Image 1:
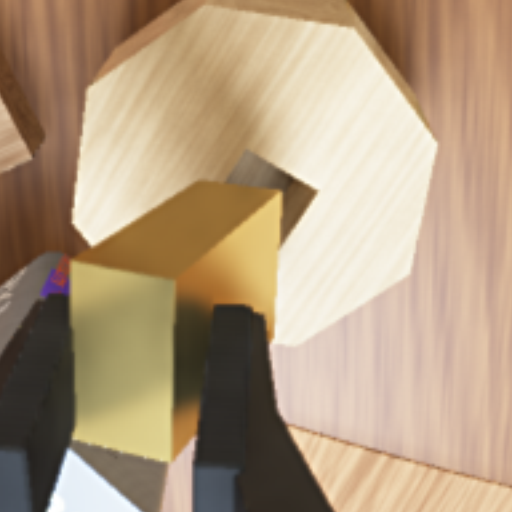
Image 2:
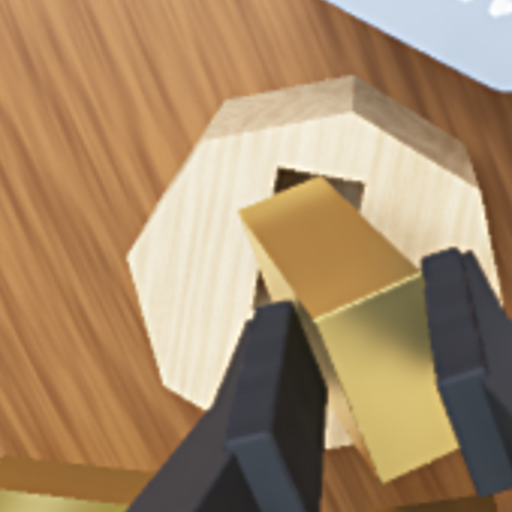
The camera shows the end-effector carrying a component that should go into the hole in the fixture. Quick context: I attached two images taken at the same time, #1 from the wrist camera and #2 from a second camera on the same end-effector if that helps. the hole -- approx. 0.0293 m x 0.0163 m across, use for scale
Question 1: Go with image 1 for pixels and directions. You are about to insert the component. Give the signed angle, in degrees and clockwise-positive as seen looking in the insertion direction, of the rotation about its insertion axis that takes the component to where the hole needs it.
+30°
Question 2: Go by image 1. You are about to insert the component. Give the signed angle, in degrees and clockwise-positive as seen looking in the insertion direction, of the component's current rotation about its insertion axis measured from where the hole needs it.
-30°
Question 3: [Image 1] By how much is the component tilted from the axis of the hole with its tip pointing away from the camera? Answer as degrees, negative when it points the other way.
+4
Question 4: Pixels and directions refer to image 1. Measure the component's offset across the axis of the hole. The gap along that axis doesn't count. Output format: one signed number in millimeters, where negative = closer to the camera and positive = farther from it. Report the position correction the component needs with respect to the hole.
-1
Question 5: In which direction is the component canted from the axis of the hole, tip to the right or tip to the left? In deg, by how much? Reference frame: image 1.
17° right
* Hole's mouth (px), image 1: [243, 230]
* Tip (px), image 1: [237, 259]
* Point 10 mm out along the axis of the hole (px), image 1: [241, 251]
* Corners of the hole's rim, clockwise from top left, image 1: [246, 148], [319, 190], [240, 306], [168, 267]
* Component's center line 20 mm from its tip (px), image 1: [197, 295]
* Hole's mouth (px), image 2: [307, 248]
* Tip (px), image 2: [306, 264]
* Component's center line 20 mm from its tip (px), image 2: [338, 305]
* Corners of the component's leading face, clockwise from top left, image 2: [236, 210], [320, 175], [372, 313], [292, 348]
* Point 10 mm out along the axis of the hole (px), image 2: [304, 267]
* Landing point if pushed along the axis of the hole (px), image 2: [309, 242]
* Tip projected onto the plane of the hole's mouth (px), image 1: [239, 234]
